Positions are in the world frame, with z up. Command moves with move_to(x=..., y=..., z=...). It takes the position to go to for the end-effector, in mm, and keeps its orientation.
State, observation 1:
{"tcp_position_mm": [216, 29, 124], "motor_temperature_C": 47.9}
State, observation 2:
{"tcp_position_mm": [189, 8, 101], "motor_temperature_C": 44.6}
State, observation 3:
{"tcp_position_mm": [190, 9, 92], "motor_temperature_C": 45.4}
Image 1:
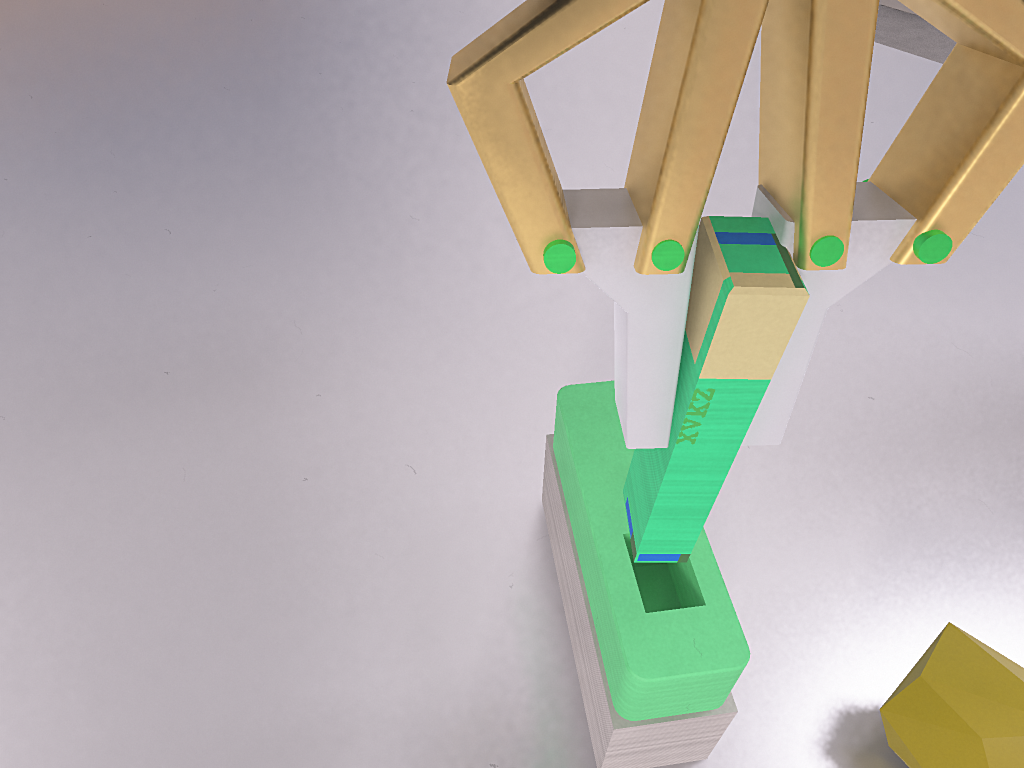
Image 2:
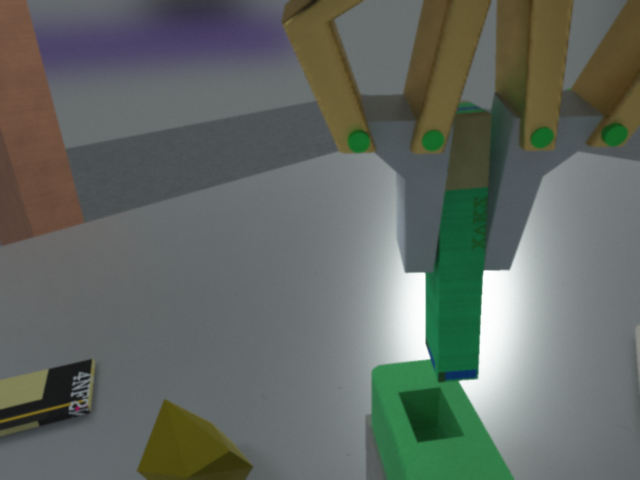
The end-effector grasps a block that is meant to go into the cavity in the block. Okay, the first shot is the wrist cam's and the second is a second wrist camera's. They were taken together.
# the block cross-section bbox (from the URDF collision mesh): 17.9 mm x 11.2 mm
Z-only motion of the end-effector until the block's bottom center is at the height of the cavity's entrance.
move_to(x=190, y=9, z=73)
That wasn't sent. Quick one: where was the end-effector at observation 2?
[189, 8, 101]
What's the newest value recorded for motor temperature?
45.4 C
